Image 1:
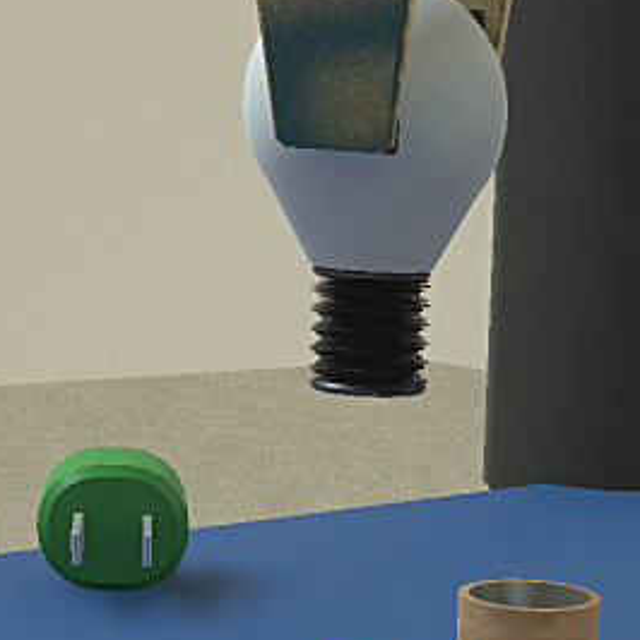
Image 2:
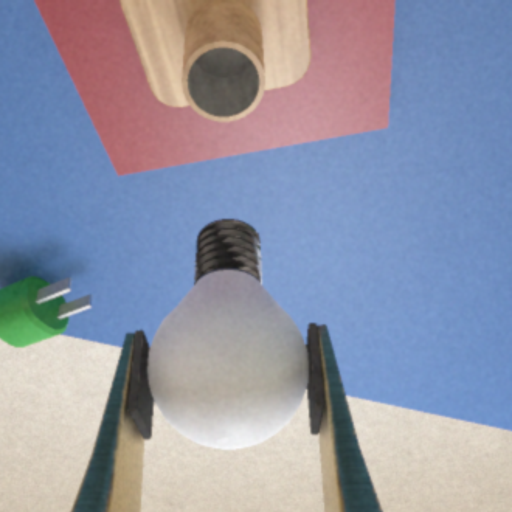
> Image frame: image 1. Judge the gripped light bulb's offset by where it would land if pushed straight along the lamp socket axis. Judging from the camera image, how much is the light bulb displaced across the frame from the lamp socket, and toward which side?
24.0 mm toward the left

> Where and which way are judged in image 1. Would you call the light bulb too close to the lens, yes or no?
No

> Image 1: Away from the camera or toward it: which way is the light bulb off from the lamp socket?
away
